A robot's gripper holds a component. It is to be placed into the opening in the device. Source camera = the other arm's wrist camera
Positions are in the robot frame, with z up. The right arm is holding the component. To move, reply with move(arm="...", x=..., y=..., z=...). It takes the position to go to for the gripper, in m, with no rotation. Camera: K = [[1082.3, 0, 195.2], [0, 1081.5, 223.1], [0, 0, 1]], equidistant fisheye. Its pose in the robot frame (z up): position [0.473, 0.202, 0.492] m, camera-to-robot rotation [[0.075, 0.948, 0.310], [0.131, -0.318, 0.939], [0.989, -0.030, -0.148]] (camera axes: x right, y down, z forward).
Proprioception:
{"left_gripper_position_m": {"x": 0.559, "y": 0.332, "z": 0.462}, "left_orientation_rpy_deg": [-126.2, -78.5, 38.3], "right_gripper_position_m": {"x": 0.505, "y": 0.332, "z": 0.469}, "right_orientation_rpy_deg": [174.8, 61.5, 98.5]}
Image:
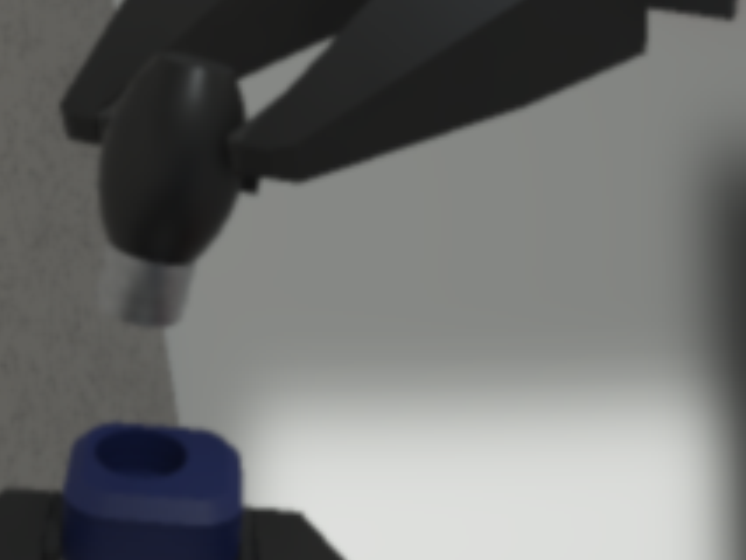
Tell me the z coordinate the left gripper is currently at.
0.462
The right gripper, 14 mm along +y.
move(arm="right", x=0.505, y=0.346, z=0.469)
